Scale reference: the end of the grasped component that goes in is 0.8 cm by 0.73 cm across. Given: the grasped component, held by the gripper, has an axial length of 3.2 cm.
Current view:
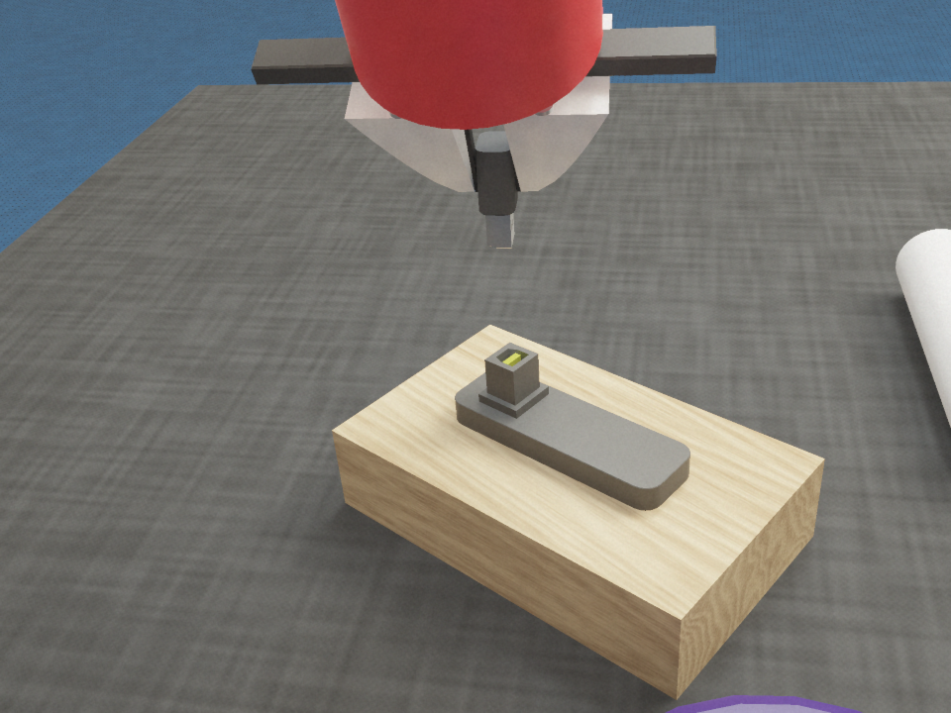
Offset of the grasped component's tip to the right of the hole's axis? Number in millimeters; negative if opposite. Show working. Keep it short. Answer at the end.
Tip at [500, 241], hole at [511, 356]
Gap along the axis ≈ 41.2 mm
Pushed straight in, it lands at [508, 358]
Its miss has a component of 3.3 px left
Scale that way ≈ 3.17 px/mm
Offset = 3.3 / 3.17 = 1.0 mm
Answer: -1.0
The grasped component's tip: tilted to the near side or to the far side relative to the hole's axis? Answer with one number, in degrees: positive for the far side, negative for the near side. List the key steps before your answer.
Tip at [500, 241]
30 mm back along its center line: [495, 146]
If it were straight, that would be at [494, 145]
The difference has a component of 1.5 px to the near side
At about 1.39 px/mm, that's 1.5 / 1.39 = 1.1 mm
Its back end leans asin(1.1 / 30) = 2° that way, so its tip points to the far side
Answer: 2
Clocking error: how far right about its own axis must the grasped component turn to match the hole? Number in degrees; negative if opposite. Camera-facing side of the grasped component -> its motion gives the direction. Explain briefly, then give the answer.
Across its tip, its midline runs from [488, 241] to [513, 241]
Matched to the hole, that would run from [491, 238] to [510, 245]
So it's rolled about 34° right
Answer: -34
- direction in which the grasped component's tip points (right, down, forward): [0.06, 0.81, 0.58]
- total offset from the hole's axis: 1.3 mm
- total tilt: 2 degrees
